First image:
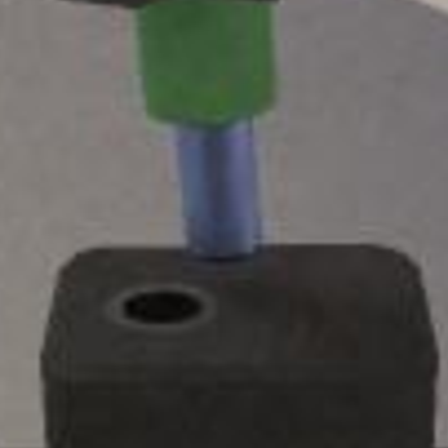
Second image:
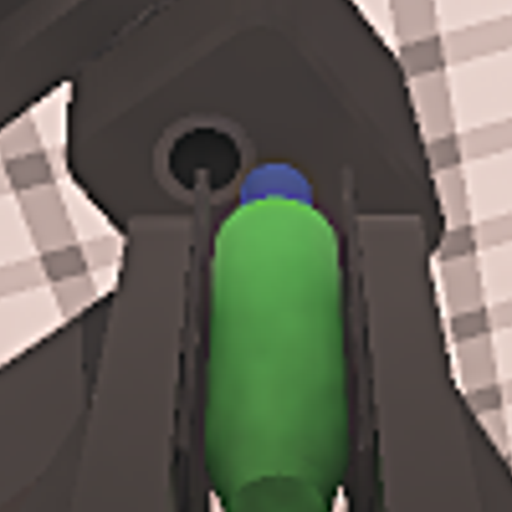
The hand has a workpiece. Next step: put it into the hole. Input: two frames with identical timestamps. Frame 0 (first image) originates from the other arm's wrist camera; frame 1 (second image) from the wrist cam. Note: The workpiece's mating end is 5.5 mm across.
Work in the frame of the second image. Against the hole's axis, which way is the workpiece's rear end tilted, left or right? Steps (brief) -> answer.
Leading end at (275, 191)
30 mm back along its center line: (276, 383)
If it were straight, that would be at (304, 403)
The difference has a component of 25.3 px left
At about 15.21 px/mm, that's 25.3 / 15.21 = 1.7 mm
Its rear end leans asin(1.7 / 30) = 3° that way, so its leading end points right
=> left
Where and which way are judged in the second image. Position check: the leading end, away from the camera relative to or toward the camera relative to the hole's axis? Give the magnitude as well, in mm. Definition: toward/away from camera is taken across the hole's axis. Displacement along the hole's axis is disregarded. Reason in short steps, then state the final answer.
The second image: leading end at (275, 191), hole at (204, 160)
The first image: leading end at (225, 251), hole at (162, 308)
Let g be the gap along the axis, d the offset away from the second image's camera, and s the offset to the right in the second image
s ≈ 5.3 mm
In the second image it looks 2.8 mm out along the axis: 0.45 g + 0.89 d - 0.03 s = 2.8
In the first image it looks 3.9 mm out along the axis: 0.91 g - 0.23 d + 0.34 s = 3.9
Solving: g = 2.8 mm, d = 1.9 mm
=> away, 1.9 mm
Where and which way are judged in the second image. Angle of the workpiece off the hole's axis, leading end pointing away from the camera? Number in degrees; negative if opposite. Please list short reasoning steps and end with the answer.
If it were straight, the workpiece would be seen about 28° from end-on
It's seen about 25° from end-on
Its rear end leans 28 - 25 = 3° toward the camera, so its leading end points away from the camera
=> 3
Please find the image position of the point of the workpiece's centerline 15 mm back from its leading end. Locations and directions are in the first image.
(205, 44)
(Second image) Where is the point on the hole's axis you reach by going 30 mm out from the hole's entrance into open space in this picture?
(219, 364)
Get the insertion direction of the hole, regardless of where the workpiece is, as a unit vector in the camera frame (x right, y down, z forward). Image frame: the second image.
[-0.06, -0.50, 0.87]
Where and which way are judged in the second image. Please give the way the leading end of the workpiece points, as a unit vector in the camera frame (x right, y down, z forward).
[0.00, -0.45, 0.89]
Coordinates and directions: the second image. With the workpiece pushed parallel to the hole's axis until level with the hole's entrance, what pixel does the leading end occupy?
(273, 175)
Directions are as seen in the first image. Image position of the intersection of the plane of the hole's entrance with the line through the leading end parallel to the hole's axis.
(225, 287)
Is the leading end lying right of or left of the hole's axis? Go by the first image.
right
